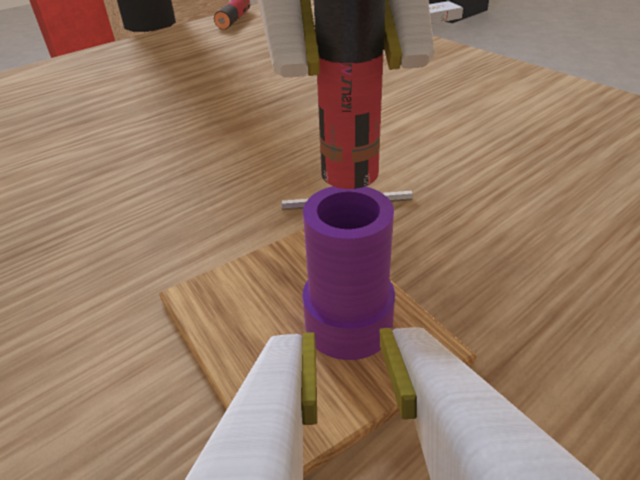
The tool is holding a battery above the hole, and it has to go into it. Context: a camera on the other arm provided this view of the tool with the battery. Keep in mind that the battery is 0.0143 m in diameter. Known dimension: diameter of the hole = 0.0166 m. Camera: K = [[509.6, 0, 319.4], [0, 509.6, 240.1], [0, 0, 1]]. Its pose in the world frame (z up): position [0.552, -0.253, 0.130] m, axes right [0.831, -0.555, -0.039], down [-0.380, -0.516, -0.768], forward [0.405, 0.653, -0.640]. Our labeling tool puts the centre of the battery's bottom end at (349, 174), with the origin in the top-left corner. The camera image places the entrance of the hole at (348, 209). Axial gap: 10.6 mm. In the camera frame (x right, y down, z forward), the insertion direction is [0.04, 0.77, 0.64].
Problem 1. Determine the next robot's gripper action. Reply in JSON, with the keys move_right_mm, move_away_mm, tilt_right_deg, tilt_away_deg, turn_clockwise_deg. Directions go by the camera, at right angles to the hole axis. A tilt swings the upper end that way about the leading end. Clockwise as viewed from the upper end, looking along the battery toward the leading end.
{"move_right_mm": -0.4, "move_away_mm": -0.6, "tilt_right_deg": 0, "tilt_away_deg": 0, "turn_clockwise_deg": 0}
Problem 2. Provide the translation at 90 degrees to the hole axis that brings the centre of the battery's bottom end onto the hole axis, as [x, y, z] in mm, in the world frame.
[-0.7, -0.2, 0.0]
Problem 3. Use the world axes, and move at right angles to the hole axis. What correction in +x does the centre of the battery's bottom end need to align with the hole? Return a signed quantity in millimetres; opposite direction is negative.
-0.7
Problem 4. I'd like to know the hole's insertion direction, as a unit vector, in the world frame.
[0.00, 0.00, -1.00]
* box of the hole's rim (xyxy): [316, 191, 380, 229]
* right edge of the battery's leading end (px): (378, 173)
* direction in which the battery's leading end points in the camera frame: [0.04, 0.77, 0.64]
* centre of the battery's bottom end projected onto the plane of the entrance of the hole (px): (349, 208)
